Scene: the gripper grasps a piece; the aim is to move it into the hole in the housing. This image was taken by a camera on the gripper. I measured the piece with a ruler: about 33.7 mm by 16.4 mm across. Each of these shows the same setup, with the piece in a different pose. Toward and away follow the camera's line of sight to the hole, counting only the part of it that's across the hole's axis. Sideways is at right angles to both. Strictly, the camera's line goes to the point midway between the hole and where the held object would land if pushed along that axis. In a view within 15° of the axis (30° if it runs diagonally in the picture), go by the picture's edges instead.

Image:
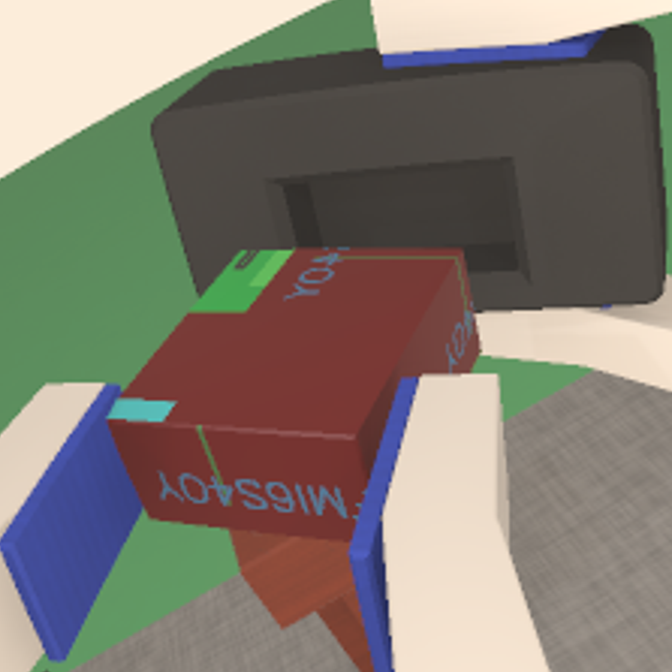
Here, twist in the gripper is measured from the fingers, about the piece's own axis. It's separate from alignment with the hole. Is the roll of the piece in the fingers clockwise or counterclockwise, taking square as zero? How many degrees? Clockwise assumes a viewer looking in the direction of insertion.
counterclockwise, 4.1°
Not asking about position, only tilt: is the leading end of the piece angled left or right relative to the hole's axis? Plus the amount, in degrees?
right, 3.7°
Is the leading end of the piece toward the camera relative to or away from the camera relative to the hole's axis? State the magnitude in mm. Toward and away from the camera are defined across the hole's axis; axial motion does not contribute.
away, 4 mm
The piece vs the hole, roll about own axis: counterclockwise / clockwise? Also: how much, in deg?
clockwise, 0.7°

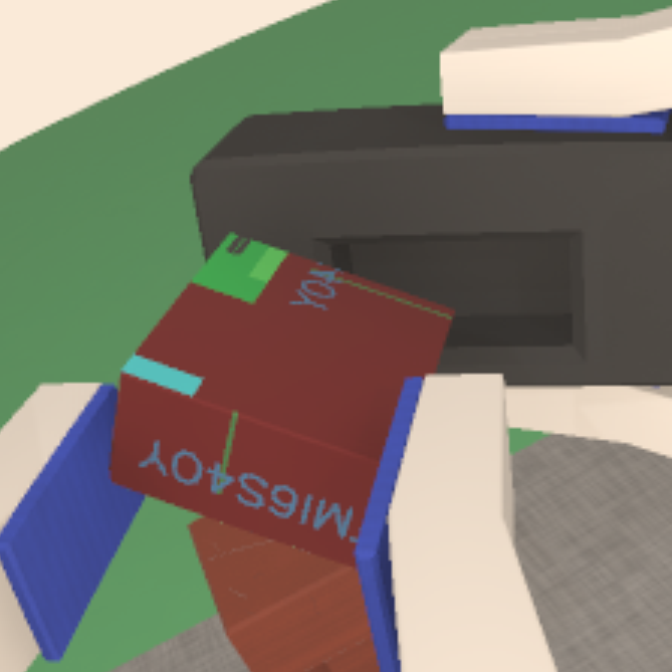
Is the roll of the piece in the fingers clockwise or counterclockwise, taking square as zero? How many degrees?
clockwise, 22.3°
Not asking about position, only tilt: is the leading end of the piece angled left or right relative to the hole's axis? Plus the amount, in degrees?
right, 0.8°
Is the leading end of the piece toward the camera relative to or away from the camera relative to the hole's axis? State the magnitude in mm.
away, 8 mm
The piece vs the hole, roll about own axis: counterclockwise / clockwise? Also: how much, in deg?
clockwise, 22.3°

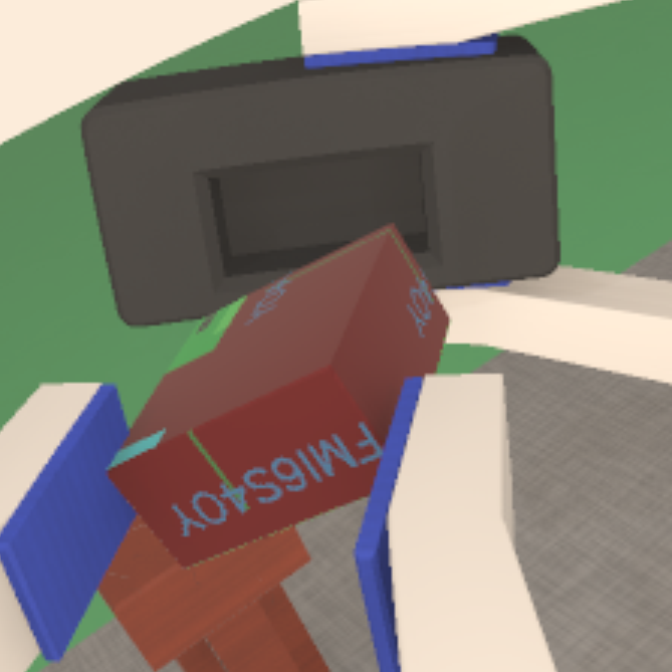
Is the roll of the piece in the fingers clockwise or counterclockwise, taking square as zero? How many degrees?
counterclockwise, 24.0°
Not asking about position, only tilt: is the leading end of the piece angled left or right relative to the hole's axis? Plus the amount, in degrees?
right, 11.1°
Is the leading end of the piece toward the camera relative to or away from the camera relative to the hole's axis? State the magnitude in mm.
away, 7 mm
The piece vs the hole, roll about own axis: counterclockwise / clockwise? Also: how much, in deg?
counterclockwise, 24.0°

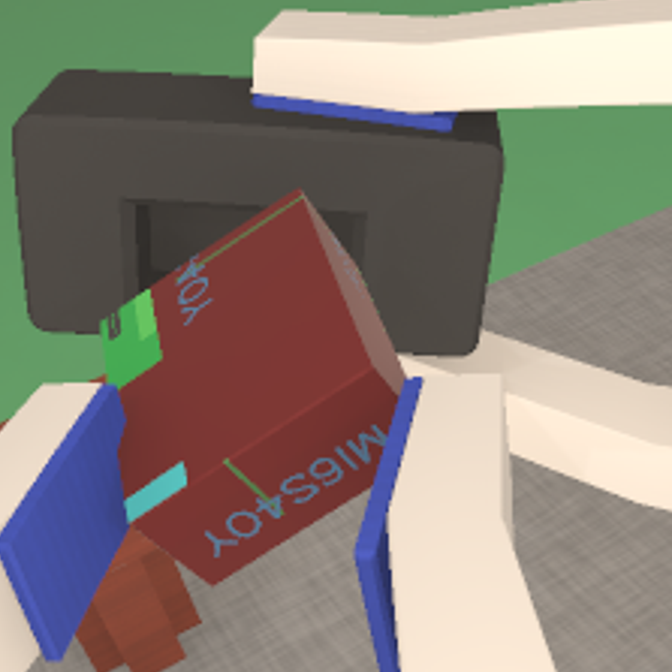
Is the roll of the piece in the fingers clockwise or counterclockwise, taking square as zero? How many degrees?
counterclockwise, 19.3°
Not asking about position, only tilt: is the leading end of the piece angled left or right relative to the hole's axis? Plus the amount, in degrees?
left, 18.1°
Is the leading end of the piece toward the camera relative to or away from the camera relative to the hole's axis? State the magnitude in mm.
toward, 5 mm
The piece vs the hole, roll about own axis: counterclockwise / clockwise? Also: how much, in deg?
counterclockwise, 33.7°
